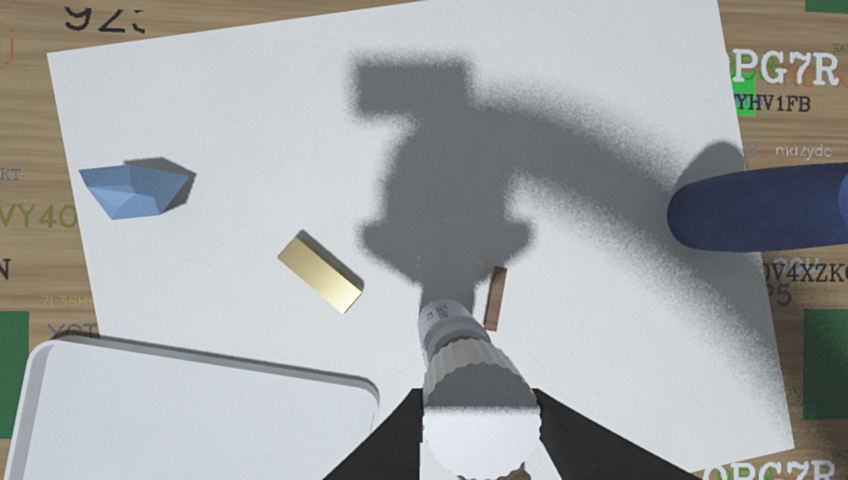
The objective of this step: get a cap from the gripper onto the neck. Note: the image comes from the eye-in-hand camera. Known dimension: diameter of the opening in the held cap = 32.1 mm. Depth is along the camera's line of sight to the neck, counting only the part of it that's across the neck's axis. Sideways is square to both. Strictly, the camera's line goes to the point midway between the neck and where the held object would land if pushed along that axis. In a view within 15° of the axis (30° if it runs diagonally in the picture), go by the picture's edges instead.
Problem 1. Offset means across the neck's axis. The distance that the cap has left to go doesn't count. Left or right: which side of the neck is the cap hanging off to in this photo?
left
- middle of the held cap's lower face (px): [470, 386]
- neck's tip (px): [463, 363]
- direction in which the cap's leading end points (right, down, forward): [0.00, 0.00, 1.00]
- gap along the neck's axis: 22.4 mm
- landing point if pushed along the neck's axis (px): [461, 365]
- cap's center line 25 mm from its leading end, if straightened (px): [485, 418]
